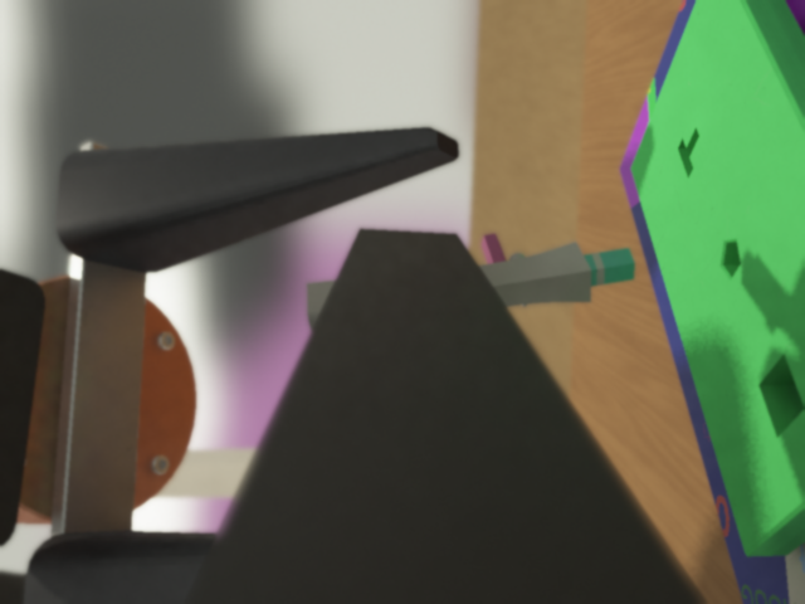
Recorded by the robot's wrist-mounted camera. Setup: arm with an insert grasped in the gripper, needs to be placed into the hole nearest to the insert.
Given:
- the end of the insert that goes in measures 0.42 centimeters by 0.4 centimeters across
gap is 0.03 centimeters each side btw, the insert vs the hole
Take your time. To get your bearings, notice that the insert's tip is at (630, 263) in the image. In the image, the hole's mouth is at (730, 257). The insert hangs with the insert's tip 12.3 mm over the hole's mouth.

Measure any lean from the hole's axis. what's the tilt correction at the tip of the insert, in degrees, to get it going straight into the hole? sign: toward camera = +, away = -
-4°

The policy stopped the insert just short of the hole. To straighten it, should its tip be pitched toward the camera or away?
Its tip should be pitched away from the camera.

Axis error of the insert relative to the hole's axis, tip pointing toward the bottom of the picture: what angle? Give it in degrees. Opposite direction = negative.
-9

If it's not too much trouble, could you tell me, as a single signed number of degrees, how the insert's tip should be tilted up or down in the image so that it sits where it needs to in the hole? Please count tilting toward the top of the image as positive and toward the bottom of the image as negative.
-9°

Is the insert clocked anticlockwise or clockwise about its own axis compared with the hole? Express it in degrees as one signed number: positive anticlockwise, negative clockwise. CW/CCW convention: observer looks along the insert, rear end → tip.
+18

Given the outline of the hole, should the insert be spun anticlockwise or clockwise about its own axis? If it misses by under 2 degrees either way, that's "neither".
Clockwise

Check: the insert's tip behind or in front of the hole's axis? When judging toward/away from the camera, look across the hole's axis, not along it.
Behind

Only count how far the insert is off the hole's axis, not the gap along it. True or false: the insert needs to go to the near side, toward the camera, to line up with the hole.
True

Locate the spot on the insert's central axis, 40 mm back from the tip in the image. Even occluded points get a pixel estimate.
(323, 313)

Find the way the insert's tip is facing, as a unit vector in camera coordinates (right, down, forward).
[0.99, -0.16, 0.00]

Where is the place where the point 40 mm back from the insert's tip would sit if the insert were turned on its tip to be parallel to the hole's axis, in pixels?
(318, 264)

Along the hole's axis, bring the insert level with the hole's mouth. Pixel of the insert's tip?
(722, 263)
